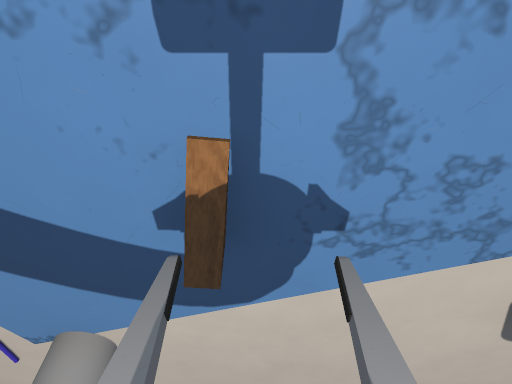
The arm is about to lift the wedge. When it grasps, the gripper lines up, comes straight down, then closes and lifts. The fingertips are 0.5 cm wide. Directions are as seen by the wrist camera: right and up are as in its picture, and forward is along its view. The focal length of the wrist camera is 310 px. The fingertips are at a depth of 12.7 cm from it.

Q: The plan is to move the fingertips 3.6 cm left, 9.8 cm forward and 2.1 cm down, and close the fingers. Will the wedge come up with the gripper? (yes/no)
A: no

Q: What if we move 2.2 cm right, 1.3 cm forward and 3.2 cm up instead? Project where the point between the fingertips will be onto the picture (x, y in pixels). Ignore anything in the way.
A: (305, 182)

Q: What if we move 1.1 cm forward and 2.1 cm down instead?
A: (257, 300)

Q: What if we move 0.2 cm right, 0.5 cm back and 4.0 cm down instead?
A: (262, 362)

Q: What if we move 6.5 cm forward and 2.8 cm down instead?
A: (257, 282)

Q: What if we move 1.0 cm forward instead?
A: (257, 254)

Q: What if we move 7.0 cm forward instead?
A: (257, 235)

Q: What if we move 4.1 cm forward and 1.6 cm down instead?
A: (257, 272)
